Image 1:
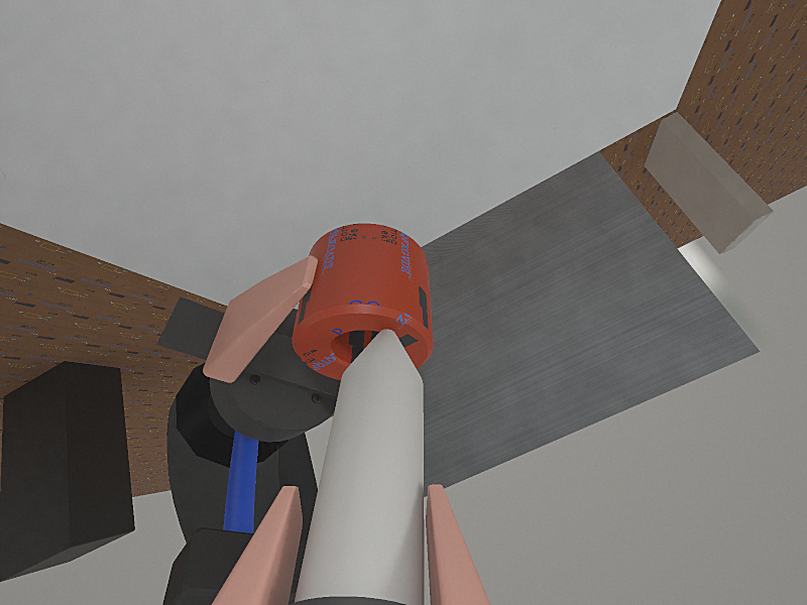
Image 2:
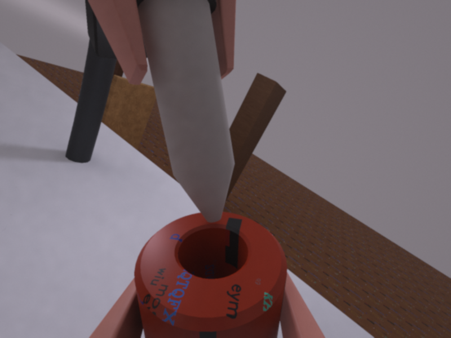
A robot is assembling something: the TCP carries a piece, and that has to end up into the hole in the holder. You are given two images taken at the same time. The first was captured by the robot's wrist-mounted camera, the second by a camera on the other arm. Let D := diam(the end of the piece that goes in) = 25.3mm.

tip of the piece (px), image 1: (387,335)
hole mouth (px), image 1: (365,351)
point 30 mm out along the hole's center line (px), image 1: (360,428)
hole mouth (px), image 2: (213,247)
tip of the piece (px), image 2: (213,218)
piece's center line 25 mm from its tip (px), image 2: (203,163)
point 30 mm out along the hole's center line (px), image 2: (212,173)
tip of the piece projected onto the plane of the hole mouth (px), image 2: (213,222)
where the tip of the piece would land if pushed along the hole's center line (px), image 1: (387,332)

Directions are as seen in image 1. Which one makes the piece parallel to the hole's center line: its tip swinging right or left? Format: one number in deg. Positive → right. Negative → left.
-3.6

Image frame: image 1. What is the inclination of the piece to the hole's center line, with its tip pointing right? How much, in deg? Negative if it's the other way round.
+3.6

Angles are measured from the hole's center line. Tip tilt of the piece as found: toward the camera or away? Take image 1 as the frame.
As found, the tip is tilted 13.4° away from the camera.

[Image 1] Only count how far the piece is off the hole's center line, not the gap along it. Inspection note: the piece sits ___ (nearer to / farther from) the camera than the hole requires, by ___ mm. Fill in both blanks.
Nearer to, 13.3 mm
